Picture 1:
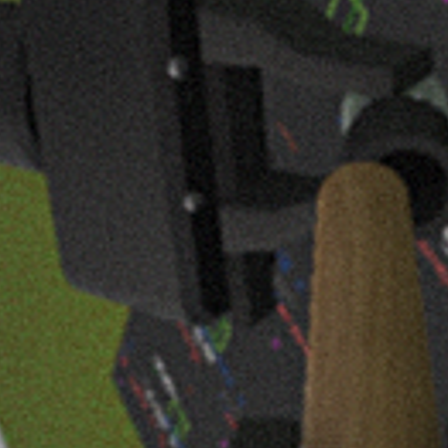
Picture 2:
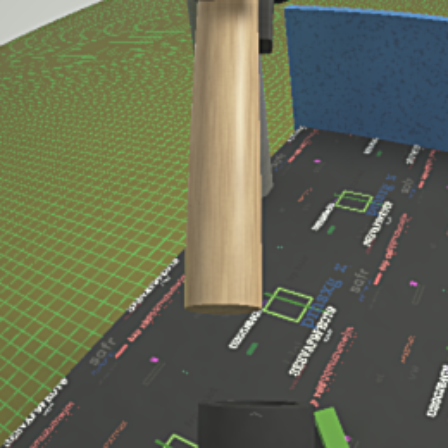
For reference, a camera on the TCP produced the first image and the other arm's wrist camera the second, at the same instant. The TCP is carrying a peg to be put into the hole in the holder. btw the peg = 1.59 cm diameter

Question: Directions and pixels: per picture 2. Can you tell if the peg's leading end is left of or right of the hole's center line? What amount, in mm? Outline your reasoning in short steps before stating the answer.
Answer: Tip at (223, 309), hole at (256, 403)
Gap along the axis ≈ 19.4 mm
Pushed straight in, it lands at (220, 404)
Its miss has a component of 36.1 px left
Scale that way ≈ 4.83 px/mm
Offset = 36.1 / 4.83 = 7.5 mm
Answer: 7.5 mm left

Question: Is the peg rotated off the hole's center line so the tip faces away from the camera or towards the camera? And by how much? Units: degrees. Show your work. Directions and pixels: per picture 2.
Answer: Tip at (223, 309)
50 mm back along its center line: (225, 96)
If it were straight, that would be at (230, 95)
The difference has a component of 0.6 px away from the camera
At about 2.2 px/mm, that's 0.6 / 2.2 = 0.3 mm
Its back end leans asin(0.3 / 50) = 0° that way
Answer: 0°

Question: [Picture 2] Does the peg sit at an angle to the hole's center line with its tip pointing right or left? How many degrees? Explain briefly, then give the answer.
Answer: Tip at (223, 309)
50 mm back along its center line: (225, 96)
If it were straight, that would be at (230, 95)
The difference has a component of 4.6 px left
At about 4.22 px/mm, that's 4.6 / 4.22 = 1.1 mm
Its back end leans asin(1.1 / 50) = 1° that way, so its tip points right
Answer: 1° right

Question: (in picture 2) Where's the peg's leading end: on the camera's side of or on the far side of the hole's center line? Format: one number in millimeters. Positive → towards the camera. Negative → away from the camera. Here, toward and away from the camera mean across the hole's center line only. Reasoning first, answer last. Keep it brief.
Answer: Picture 2: tip at (223, 309), hole at (256, 403)
Picture 1: tip at (363, 202), hole at (405, 190)
Let g be the gap along the axis, d the offset away from picture 2's camera, and s the offset to the right in picture 2
s ≈ -7.5 mm
In picture 2 it looks 18.9 mm out along the axis: 1.0 g + 0.06 d = 18.9
In picture 1 it looks -7.6 mm across the axis (right is positive): 1.0 d - 0.05 s = -7.6
Solving: g = 19.4 mm, d = -8.0 mm
Answer: 8.0

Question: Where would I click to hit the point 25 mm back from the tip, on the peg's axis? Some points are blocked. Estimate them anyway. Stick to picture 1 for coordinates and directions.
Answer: (365, 269)

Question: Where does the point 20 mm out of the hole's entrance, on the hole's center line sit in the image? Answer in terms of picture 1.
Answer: (410, 237)

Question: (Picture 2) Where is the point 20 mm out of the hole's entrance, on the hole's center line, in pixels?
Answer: (258, 312)

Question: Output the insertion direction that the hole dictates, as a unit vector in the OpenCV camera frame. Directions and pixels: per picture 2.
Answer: [-0.02, 0.96, -0.29]

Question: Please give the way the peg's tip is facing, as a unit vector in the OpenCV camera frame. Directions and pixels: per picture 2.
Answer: [0.00, 0.95, -0.30]

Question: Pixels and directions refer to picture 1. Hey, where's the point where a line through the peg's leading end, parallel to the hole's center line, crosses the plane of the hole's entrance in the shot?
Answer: (362, 159)

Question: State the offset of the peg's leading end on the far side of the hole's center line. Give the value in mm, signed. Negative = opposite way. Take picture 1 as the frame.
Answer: -7.5

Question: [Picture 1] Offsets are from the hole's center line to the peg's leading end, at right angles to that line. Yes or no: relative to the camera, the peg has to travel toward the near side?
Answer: No
